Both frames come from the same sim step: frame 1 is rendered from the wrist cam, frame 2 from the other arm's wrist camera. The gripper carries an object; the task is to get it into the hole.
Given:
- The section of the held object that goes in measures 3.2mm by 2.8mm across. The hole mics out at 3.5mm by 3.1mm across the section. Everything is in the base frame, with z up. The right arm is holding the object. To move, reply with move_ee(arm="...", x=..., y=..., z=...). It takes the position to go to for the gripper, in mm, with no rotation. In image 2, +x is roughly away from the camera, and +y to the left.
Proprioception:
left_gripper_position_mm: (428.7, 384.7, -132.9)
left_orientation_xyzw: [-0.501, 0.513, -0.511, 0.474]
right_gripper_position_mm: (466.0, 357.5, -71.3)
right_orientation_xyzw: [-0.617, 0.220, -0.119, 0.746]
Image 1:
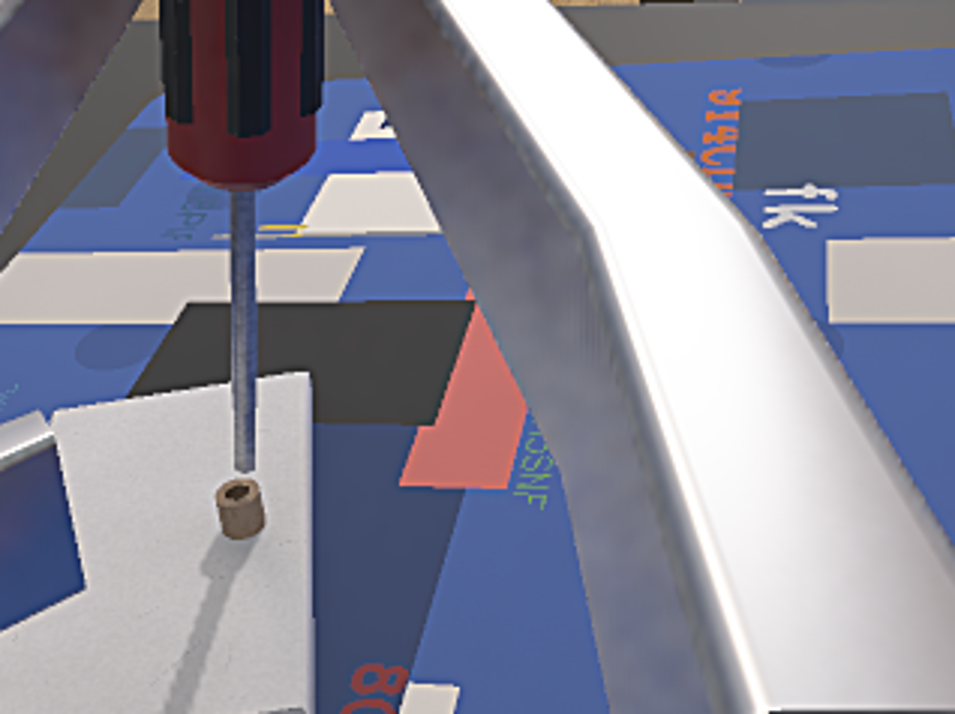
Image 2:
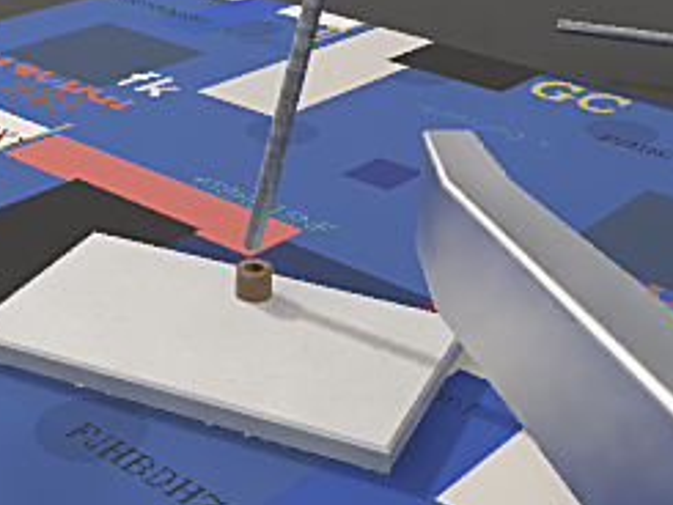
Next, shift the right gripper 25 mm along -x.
move_ee(arm="right", x=441.0, y=357.5, z=-71.3)
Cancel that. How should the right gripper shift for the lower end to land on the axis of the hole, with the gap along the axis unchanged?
move_ee(arm="right", x=464.0, y=357.0, z=-71.3)
